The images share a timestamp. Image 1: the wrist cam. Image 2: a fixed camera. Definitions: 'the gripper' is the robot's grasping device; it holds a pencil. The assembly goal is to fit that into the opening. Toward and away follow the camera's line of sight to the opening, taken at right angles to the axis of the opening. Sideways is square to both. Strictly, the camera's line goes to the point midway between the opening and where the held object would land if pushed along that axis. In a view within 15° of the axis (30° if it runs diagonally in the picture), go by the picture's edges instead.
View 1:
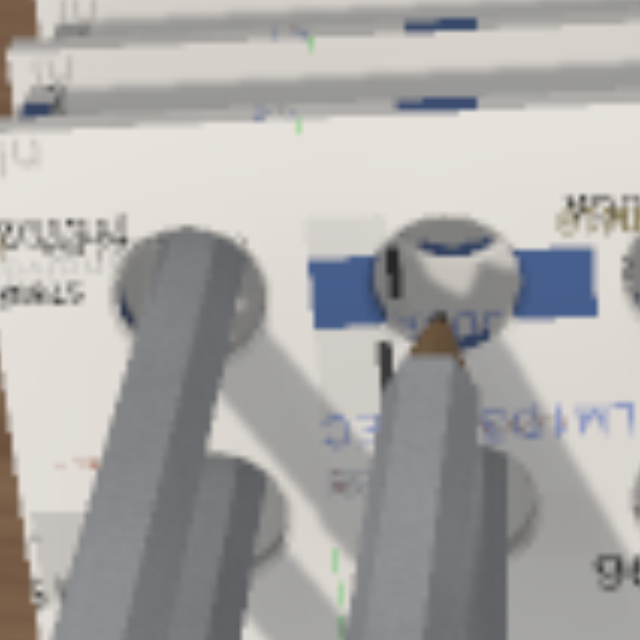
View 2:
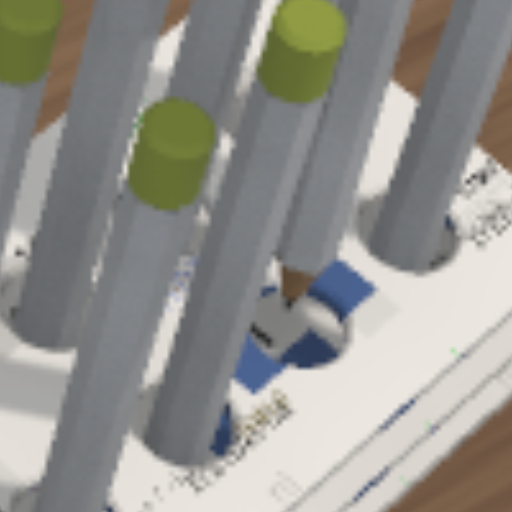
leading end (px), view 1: (440, 313)
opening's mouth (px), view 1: (446, 289)
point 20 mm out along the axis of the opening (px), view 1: (441, 406)
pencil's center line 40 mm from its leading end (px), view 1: (406, 600)
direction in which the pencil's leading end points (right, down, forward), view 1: [0.06, -0.40, 0.92]
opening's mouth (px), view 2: (298, 322)
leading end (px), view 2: (287, 307)
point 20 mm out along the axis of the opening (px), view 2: (326, 238)
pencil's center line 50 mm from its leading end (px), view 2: (356, 67)
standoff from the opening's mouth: 0.2 mm
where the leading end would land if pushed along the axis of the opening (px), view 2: (287, 307)
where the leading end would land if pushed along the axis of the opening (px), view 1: (440, 313)
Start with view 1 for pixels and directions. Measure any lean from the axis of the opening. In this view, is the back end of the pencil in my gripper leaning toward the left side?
Yes
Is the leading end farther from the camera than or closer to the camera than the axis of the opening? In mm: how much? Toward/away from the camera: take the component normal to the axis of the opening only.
farther, 2.5 mm
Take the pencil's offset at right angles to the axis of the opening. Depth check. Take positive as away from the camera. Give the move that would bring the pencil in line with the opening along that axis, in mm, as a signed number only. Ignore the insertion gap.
-2.5
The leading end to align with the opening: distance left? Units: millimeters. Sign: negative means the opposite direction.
-0.4
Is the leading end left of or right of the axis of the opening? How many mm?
left, 0.4 mm
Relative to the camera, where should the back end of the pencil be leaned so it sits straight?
Toward the camera
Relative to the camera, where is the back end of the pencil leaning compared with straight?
Away from the camera
